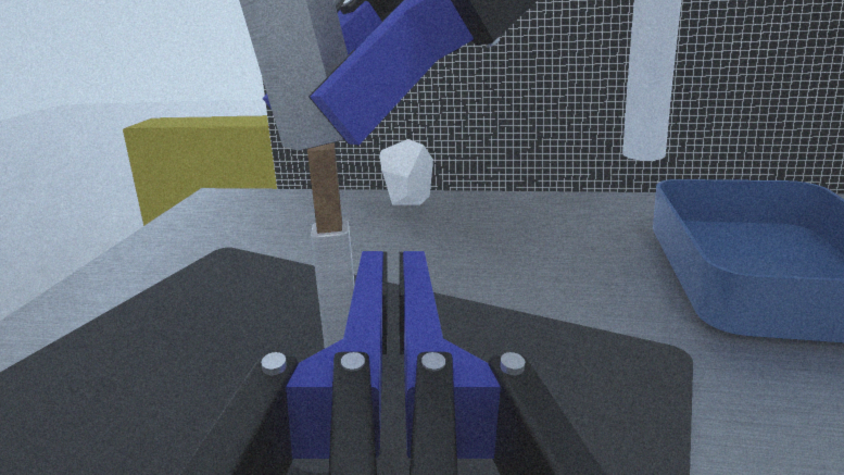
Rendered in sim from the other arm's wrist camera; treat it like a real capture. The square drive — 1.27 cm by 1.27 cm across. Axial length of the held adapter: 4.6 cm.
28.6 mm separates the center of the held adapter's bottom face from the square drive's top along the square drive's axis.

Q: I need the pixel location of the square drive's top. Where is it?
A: (321, 146)

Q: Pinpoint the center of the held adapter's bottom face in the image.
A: (324, 137)

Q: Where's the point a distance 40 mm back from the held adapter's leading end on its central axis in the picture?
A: (288, 4)

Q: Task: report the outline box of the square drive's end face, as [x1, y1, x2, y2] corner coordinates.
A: [307, 142, 334, 151]

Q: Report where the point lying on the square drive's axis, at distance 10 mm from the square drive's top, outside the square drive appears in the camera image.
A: (319, 127)

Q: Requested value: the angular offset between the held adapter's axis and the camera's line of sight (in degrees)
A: 79°

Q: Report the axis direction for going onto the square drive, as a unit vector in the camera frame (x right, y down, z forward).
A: [0.07, 0.95, 0.30]

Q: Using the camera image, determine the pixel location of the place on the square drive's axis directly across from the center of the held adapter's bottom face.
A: (314, 88)

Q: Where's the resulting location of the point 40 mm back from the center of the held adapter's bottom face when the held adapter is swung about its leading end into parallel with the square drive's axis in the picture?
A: (310, 1)

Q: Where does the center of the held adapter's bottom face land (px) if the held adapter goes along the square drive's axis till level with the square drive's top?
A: (333, 223)

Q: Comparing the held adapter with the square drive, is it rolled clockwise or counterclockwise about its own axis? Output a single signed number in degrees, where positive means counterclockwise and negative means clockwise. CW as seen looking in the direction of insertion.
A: 28

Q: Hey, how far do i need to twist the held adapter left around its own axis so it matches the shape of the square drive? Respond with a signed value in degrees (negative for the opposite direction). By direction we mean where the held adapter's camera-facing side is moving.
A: 28

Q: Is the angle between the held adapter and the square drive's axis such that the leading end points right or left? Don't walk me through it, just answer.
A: right

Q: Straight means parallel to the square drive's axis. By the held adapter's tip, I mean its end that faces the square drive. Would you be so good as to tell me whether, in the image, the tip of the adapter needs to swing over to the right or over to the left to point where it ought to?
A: It needs to swing 9° over to the left.

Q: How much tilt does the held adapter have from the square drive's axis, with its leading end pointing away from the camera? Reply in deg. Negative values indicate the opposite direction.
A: -3

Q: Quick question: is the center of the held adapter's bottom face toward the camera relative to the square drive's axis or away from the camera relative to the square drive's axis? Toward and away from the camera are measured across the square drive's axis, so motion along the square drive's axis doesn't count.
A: toward

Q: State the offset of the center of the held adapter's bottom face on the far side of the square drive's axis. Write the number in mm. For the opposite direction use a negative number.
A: -96.1
